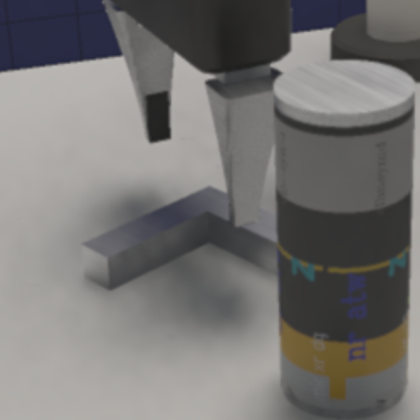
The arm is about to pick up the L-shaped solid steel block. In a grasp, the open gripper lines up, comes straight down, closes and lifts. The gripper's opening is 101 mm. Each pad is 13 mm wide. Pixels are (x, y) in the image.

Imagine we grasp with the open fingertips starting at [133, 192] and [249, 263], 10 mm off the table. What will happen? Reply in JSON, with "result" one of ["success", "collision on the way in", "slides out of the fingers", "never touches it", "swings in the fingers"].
{"result": "success"}
